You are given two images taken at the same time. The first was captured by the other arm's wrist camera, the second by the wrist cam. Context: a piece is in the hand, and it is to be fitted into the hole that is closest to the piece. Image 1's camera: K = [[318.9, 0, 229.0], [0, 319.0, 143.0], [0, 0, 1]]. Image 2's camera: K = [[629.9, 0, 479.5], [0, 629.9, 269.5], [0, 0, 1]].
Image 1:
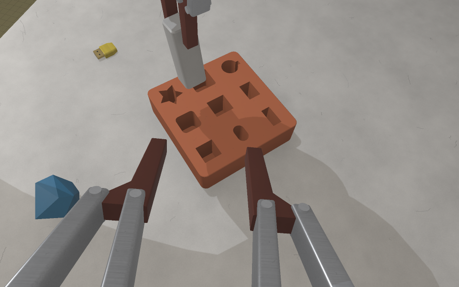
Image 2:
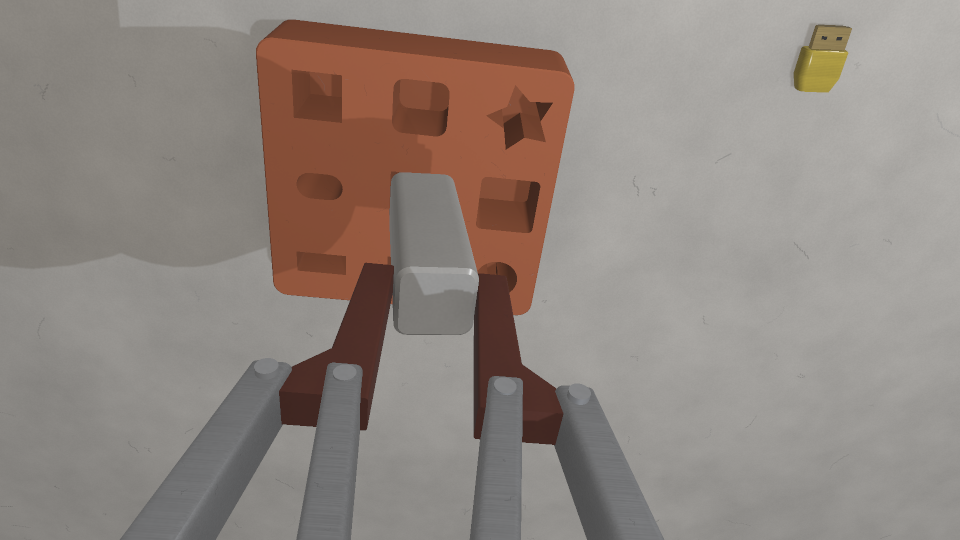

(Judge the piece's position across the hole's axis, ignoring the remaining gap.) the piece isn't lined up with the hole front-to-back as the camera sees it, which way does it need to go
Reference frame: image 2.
forward, toward the camera
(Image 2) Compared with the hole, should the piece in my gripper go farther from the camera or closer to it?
It should go closer to the camera.
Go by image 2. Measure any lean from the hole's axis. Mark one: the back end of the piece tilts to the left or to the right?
right
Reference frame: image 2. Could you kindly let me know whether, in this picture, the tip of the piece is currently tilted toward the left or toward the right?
The tip is tilted toward the left.
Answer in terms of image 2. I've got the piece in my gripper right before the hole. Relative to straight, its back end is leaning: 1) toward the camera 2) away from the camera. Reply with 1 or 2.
1
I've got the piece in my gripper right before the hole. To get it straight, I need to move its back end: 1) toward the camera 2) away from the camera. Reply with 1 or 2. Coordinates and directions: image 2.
2
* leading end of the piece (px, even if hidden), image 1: [192, 79]
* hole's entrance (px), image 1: [188, 121]
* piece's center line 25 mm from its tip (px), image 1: [187, 57]
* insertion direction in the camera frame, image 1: [-0.03, 0.47, 0.88]
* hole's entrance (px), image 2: [420, 108]
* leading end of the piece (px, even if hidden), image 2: [421, 201]
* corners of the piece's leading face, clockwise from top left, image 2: [394, 173], [451, 176], [446, 226], [392, 224]
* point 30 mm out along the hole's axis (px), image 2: [414, 136]
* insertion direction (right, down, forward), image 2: [-0.01, -0.55, 0.84]
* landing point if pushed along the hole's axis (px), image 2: [431, 138]
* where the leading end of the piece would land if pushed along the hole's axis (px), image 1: [196, 113]
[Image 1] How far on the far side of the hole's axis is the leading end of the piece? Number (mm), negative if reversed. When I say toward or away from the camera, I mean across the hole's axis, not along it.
+9.4
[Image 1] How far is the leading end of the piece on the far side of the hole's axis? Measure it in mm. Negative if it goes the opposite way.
+9.4
